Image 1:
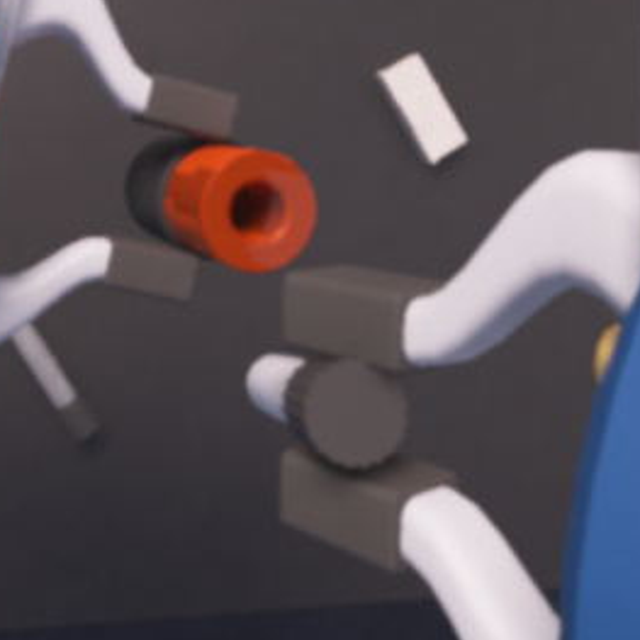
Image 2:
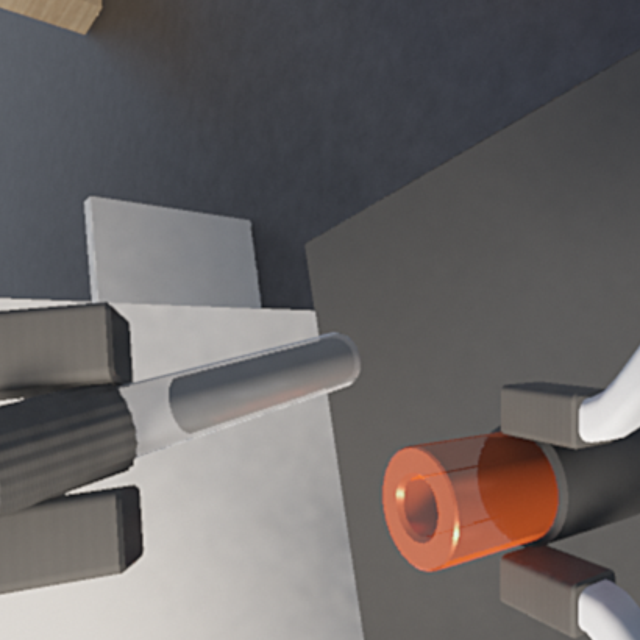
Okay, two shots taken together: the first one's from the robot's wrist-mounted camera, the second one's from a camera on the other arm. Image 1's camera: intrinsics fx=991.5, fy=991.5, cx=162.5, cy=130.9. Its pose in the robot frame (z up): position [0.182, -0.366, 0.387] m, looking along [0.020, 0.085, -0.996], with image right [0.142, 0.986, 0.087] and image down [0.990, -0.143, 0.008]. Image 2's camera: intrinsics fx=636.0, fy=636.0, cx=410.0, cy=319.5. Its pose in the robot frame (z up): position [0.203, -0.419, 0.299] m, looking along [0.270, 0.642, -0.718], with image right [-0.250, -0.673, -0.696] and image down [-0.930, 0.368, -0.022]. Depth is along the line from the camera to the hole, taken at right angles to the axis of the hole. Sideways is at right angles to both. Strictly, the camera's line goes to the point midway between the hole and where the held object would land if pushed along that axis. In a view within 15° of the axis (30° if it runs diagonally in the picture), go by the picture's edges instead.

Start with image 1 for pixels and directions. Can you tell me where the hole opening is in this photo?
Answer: (259, 212)
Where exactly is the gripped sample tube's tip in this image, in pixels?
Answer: (274, 384)
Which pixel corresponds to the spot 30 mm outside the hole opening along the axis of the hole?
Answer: (330, 232)
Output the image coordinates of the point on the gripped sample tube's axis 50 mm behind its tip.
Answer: (348, 410)
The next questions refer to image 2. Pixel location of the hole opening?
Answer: (416, 507)
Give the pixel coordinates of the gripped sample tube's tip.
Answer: (343, 358)
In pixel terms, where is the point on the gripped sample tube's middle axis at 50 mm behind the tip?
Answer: (15, 455)
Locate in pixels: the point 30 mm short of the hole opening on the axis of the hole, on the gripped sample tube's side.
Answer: (252, 545)
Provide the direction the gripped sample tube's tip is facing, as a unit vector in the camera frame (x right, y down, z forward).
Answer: [0.63, -0.17, 0.76]
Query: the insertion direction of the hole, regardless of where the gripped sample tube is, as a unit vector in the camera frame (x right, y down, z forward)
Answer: [0.80, -0.01, 0.60]
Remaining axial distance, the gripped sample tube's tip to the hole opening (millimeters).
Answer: 12 mm
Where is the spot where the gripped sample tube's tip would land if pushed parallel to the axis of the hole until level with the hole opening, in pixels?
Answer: (399, 355)
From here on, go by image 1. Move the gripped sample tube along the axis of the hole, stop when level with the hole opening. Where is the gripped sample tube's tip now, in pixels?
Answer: (250, 365)
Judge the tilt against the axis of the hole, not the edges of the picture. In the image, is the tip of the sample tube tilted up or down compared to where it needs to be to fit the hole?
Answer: down
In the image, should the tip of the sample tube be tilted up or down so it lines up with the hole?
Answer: up
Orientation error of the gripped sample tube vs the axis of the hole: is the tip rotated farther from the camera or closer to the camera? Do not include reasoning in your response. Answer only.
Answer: Farther
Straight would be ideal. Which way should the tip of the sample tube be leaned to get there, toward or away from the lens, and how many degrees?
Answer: Toward the lens, 15°
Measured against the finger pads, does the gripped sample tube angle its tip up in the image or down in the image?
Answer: Down
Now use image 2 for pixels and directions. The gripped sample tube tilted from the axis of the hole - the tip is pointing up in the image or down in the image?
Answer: Up
